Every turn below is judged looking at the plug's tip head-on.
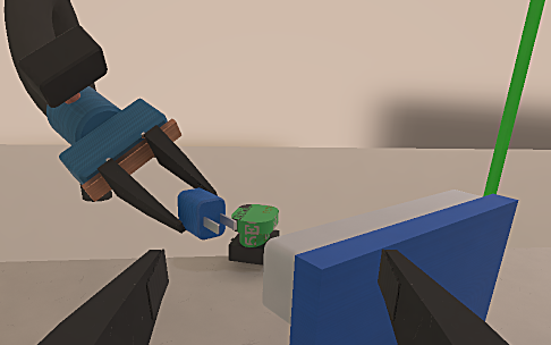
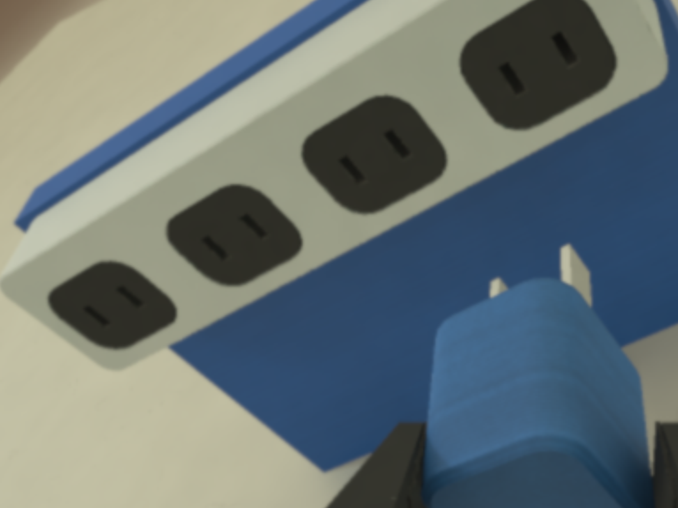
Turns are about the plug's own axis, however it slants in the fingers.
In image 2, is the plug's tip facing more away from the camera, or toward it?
away
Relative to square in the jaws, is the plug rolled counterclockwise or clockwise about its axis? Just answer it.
clockwise
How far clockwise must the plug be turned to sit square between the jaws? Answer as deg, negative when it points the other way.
-31
